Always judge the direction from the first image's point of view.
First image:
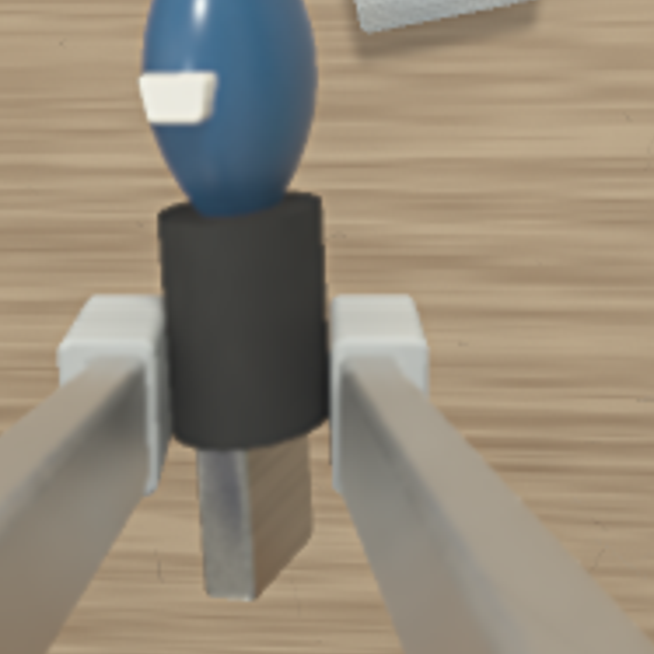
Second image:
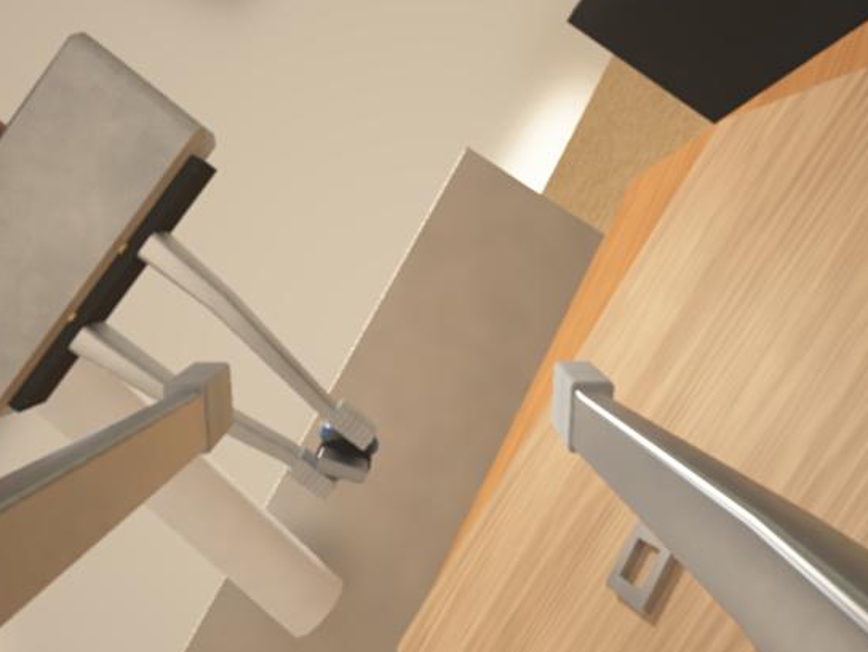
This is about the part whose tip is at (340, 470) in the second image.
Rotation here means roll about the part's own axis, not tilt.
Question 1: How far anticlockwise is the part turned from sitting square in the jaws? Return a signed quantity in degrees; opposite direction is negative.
-20
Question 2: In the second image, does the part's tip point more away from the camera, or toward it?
Toward
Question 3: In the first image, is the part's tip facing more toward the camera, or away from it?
Away
